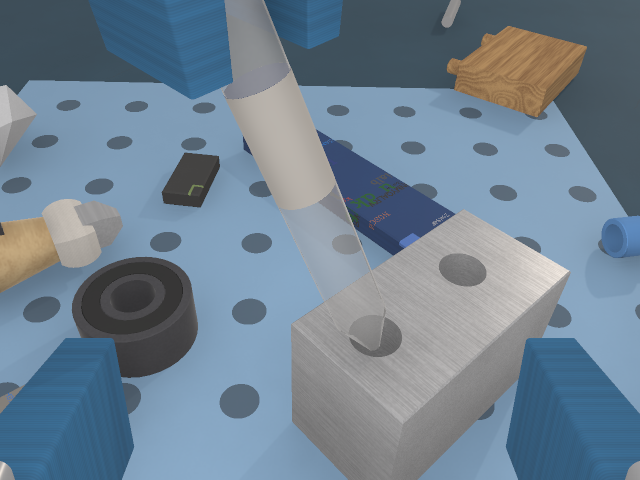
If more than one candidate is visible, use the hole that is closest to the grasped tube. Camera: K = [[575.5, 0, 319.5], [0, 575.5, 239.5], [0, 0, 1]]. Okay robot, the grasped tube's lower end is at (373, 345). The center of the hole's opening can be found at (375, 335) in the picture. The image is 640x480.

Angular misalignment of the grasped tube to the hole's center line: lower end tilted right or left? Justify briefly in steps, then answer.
Lower end at (373, 345)
50 mm back along its center line: (292, 161)
If it were straight, that would be at (400, 158)
The difference has a component of 107.5 px left
At about 5.8 px/mm, that's 107.5 / 5.8 = 18.5 mm
Its back end leans asin(18.5 / 50) = 22° that way, so its lower end points right
=> right

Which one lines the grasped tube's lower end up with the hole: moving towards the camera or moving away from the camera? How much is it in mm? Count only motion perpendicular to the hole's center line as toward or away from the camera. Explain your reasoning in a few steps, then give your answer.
Lower end at (373, 345), hole at (375, 335)
Gap along the axis ≈ 0.7 mm
Pushed straight in, it lands at (373, 347)
Its miss has a component of 12.3 px towards the camera
Scale that way ≈ 3.45 px/mm
Offset = 12.3 / 3.45 = 3.6 mm
=> away, 3.6 mm

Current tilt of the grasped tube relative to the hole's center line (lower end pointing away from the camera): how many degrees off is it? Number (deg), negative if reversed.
0
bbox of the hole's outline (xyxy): [348, 315, 402, 357]
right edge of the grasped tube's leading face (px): (379, 345)
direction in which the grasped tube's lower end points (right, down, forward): [0.34, 0.75, 0.57]
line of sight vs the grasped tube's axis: 44°
